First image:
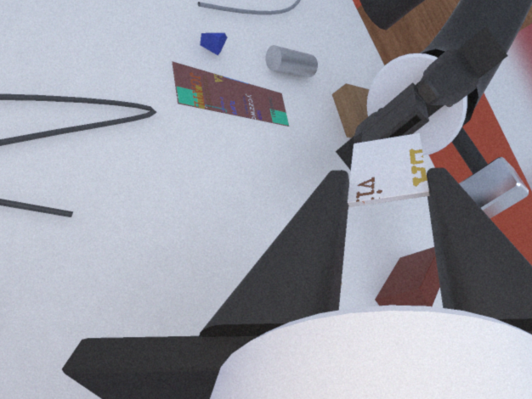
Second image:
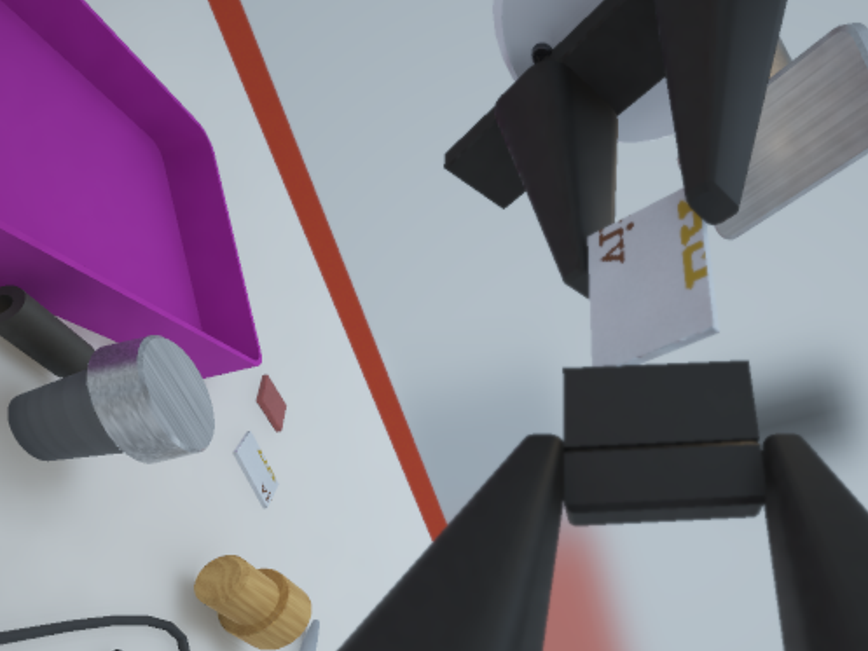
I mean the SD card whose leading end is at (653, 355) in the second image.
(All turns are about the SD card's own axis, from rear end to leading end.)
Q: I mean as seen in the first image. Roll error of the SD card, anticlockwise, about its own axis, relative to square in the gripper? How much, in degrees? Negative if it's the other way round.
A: 9.0
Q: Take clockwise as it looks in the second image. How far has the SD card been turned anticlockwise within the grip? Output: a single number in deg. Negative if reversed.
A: -9.0
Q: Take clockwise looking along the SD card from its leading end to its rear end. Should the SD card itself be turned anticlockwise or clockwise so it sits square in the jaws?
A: anticlockwise
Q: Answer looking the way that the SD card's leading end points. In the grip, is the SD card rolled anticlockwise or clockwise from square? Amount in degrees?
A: 9.0 deg anticlockwise
